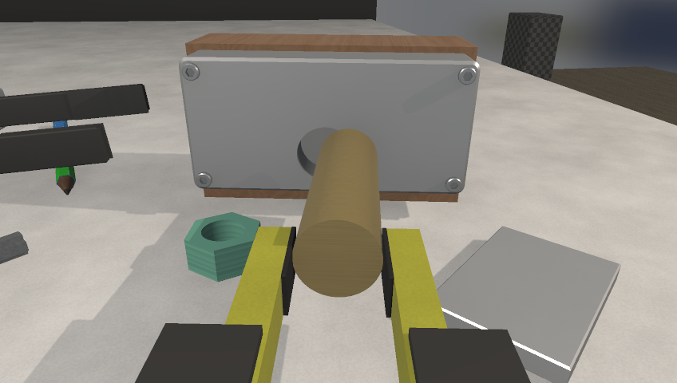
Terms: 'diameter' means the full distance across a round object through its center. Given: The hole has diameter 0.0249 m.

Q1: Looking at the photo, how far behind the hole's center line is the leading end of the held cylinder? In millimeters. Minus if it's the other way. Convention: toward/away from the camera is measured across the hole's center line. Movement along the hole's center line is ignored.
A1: -1.5

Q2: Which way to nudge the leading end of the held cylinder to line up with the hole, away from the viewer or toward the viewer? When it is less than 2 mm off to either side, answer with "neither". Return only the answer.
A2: neither

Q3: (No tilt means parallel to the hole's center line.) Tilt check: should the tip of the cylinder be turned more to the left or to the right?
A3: left

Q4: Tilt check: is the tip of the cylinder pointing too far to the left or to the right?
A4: right
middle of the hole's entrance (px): x=325, y=154
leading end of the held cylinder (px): x=348, y=156
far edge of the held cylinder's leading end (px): x=345, y=182
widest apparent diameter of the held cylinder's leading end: 58 px
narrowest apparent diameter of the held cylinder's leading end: 54 px
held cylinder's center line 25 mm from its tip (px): x=345, y=179
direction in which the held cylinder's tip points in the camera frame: [0.06, -0.42, 0.91]
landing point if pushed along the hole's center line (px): x=348, y=153
